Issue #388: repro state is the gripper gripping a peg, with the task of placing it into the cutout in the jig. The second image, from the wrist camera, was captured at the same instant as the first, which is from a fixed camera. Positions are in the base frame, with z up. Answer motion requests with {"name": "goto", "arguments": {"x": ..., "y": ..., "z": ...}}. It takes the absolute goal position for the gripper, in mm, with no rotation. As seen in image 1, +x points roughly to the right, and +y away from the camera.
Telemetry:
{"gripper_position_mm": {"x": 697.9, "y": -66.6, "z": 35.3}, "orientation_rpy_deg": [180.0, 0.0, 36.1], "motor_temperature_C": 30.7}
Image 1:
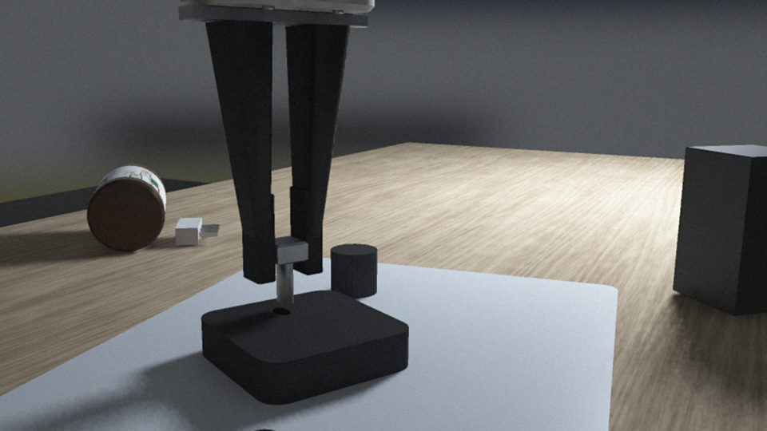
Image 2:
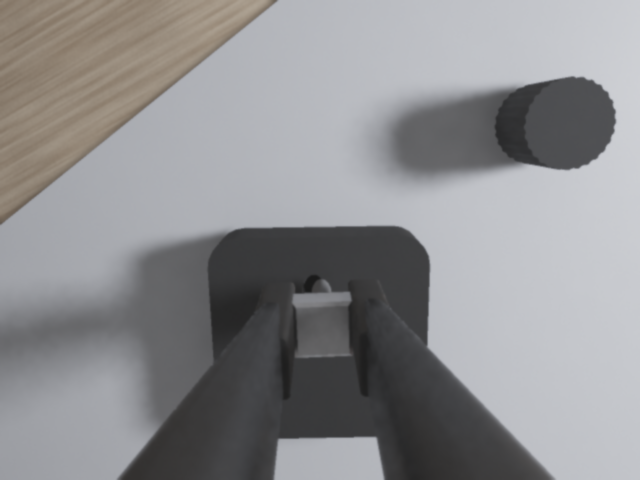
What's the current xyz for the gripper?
{"x": 697.9, "y": -66.6, "z": 35.3}
